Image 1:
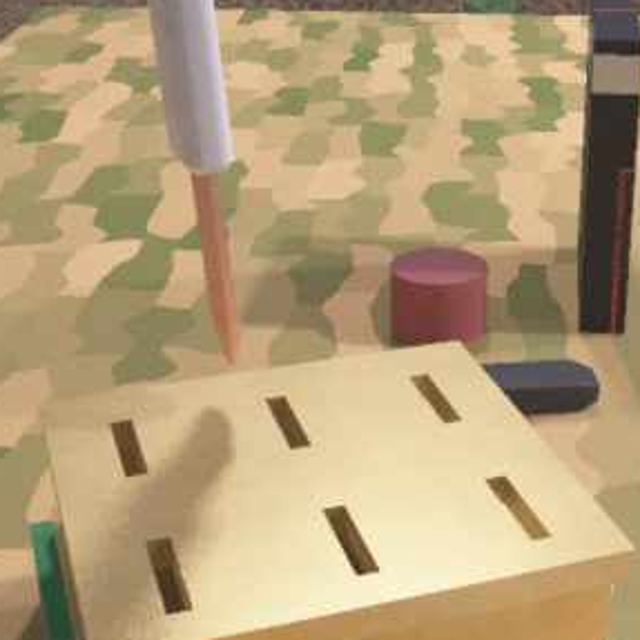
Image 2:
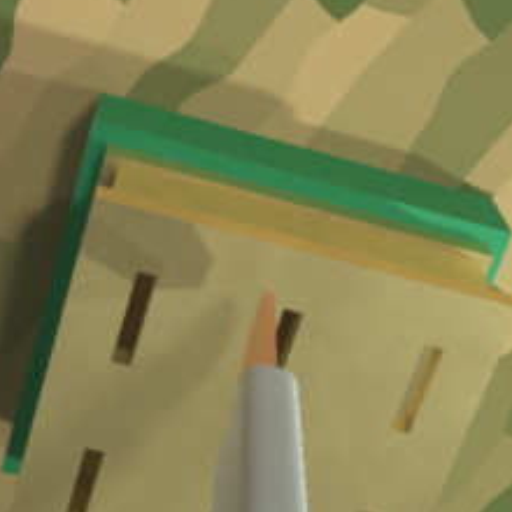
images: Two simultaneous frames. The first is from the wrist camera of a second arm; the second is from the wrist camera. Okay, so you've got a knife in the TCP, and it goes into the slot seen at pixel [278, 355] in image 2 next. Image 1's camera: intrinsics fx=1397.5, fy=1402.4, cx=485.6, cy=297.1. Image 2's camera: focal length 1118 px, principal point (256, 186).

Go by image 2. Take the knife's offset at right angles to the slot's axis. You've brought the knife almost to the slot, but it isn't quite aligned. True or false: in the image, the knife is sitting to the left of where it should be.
True
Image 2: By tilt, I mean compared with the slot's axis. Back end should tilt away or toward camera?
away
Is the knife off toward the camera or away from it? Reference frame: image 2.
toward
